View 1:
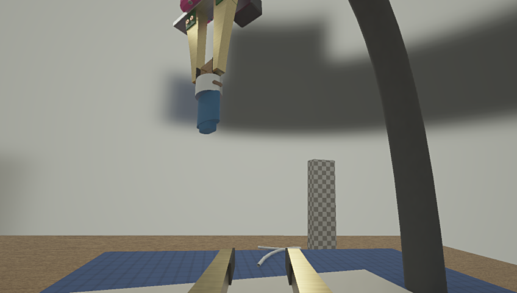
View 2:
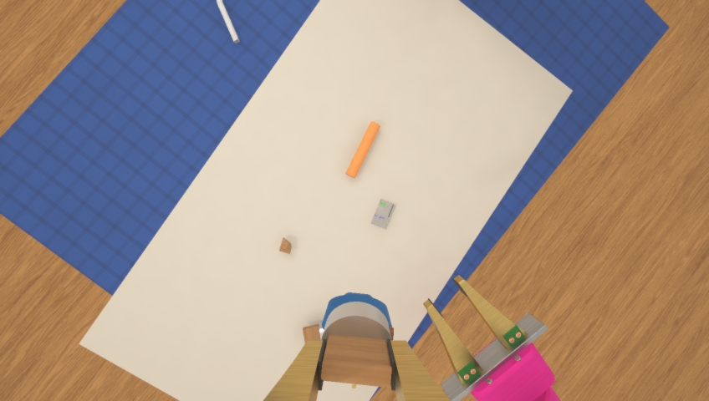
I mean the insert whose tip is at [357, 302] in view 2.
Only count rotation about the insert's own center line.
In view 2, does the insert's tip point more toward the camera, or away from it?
away
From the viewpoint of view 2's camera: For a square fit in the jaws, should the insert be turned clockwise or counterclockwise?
counterclockwise
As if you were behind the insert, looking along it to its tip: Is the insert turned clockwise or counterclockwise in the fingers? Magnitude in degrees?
clockwise, 6 degrees
